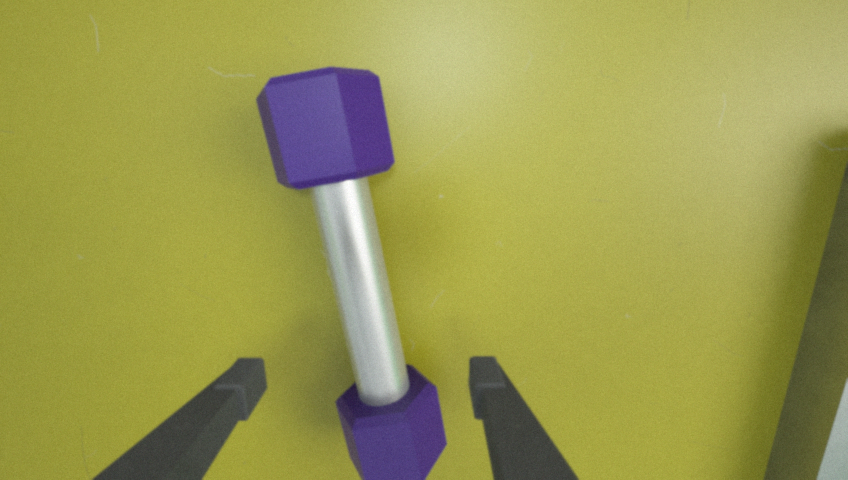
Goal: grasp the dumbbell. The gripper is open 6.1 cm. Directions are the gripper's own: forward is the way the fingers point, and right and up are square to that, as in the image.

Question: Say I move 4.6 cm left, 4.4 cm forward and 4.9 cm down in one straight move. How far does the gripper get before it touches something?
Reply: About 7.2 cm

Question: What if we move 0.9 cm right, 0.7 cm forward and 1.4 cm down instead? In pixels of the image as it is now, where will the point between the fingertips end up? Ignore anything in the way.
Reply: [398, 398]

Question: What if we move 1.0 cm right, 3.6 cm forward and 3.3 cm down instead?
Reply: [408, 392]
